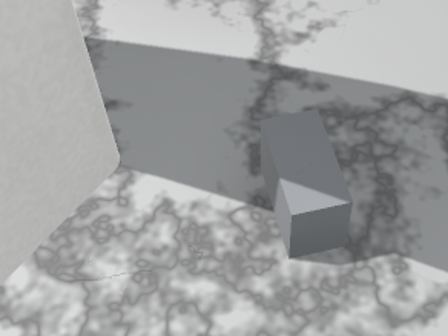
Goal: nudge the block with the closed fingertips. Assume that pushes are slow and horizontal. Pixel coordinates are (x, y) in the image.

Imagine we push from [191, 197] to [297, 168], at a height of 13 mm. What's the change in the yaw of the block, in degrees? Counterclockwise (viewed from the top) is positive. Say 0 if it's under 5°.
-46

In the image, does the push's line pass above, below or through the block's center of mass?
Above it

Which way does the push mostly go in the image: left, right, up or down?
right
